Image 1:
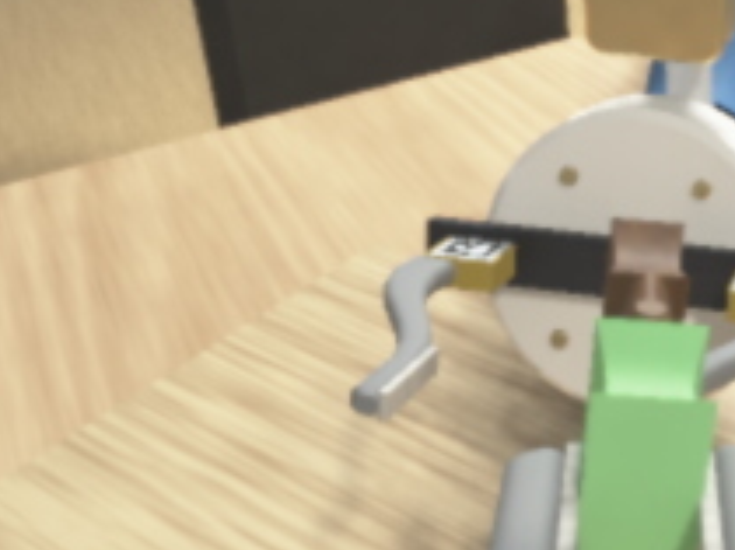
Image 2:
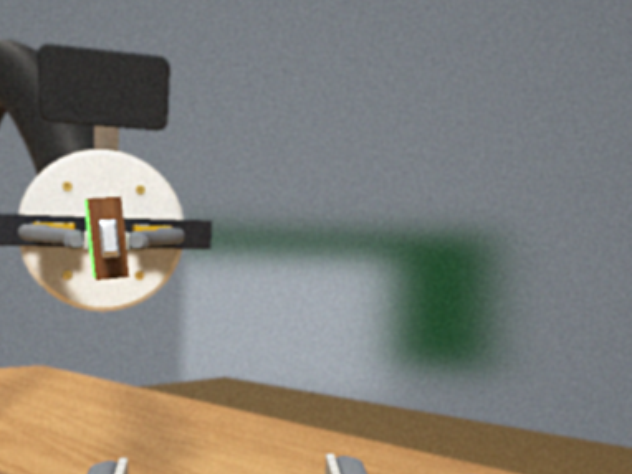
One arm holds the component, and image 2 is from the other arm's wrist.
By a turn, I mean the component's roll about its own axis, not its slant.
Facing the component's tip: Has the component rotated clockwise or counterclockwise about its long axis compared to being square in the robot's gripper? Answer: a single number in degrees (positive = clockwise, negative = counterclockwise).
-6.0
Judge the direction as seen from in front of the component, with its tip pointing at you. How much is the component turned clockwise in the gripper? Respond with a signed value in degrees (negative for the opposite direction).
-6.0
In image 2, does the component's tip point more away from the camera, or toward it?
toward
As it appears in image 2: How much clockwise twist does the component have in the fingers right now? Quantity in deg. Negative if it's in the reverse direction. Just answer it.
-6.0
